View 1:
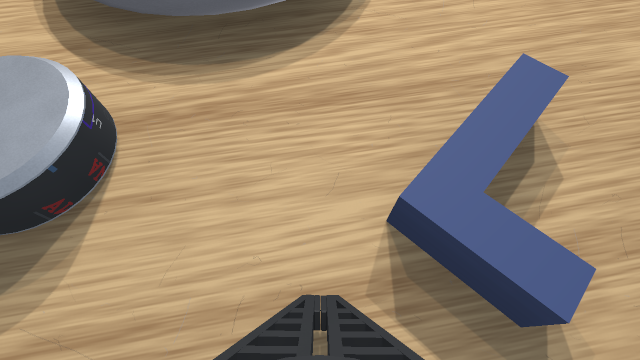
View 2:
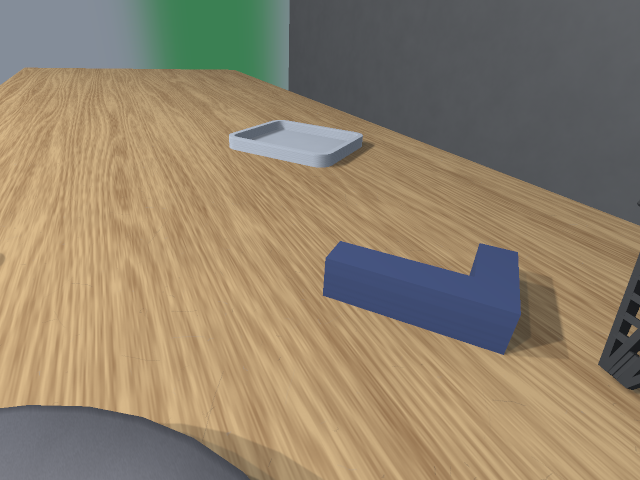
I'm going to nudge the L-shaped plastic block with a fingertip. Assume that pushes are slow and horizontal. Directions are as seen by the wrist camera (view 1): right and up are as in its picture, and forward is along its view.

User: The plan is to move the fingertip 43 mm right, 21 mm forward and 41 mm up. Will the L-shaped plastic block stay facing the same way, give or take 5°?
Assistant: No
